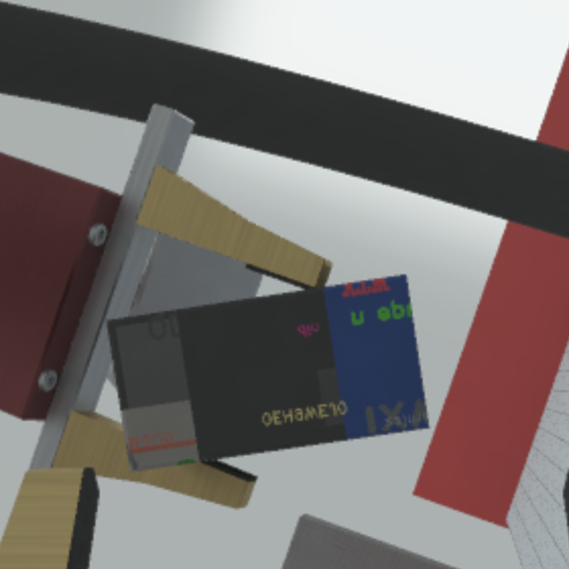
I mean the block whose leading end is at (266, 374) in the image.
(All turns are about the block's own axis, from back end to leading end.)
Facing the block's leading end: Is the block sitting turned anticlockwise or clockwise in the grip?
Anticlockwise

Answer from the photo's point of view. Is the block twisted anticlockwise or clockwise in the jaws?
Anticlockwise

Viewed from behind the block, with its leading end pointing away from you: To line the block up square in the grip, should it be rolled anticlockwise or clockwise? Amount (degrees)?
Anticlockwise, 28°

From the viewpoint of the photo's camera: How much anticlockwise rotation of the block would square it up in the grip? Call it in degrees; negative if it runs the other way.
-28
